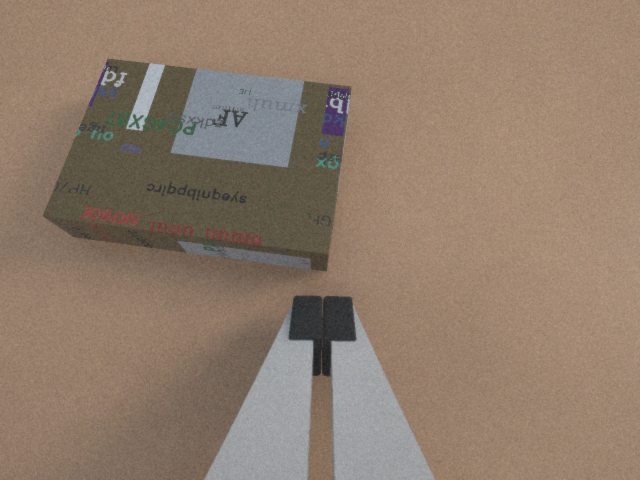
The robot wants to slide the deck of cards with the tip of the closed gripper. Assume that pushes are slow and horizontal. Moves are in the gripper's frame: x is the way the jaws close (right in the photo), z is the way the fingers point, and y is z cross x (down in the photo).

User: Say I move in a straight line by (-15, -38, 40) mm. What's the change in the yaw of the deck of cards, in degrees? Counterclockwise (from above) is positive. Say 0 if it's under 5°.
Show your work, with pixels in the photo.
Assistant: The push goes from (322, 314) to (282, 152).
In the photo, it goes mostly up.
The center of mass is at (213, 161). Projected to the push's height, it's at (215, 166).
The push's line passes right of the center of mass.
Pushing up, right of the center of mass, turns it counterclockwise.
Answer: 35

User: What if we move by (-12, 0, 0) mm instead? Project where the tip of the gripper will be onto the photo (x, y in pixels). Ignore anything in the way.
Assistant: (282, 313)

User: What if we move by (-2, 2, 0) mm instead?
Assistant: (313, 319)
